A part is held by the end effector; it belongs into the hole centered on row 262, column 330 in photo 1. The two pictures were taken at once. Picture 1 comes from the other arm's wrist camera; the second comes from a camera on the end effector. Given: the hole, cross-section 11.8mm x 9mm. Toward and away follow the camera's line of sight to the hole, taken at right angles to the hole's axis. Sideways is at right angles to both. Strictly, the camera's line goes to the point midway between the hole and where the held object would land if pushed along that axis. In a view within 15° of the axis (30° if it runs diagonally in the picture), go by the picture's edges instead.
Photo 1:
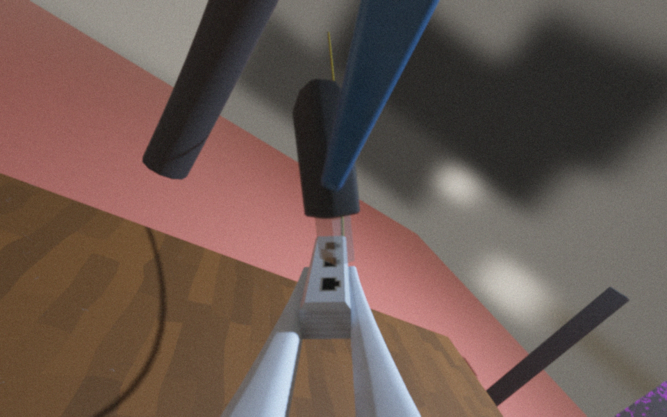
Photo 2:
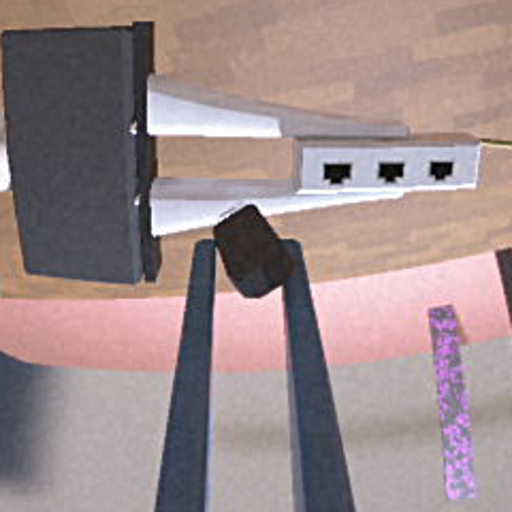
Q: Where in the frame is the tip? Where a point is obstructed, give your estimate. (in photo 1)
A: (336, 260)
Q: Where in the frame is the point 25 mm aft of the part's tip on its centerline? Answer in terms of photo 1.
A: (328, 183)
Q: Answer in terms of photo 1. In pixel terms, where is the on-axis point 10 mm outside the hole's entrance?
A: (329, 247)
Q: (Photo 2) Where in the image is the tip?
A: (233, 215)
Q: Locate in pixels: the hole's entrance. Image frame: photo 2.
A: (391, 170)
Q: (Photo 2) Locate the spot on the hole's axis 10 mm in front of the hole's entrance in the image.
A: (398, 177)
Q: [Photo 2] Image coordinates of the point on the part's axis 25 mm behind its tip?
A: (246, 239)
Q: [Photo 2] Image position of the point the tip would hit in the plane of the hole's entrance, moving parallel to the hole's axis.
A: (233, 183)
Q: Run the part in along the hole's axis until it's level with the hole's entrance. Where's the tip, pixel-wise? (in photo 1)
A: (338, 351)
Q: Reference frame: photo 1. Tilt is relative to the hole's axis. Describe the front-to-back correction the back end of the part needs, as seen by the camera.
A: Leaning toward the camera
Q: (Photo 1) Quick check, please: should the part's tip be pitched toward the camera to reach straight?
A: No
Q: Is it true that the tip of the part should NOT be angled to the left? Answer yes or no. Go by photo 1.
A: no
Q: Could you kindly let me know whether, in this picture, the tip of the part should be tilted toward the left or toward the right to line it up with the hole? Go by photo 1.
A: The tip should be tilted toward the left.
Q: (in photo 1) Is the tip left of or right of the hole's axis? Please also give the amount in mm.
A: 2.7 mm right
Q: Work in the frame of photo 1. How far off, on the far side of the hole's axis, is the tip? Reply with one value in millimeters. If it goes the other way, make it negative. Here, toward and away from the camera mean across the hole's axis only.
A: -71.4
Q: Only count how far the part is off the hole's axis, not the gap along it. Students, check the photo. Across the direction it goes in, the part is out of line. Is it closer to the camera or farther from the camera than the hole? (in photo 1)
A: Closer
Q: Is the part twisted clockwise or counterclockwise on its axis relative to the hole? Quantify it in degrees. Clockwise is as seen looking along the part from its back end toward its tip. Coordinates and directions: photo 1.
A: 31.7° counterclockwise
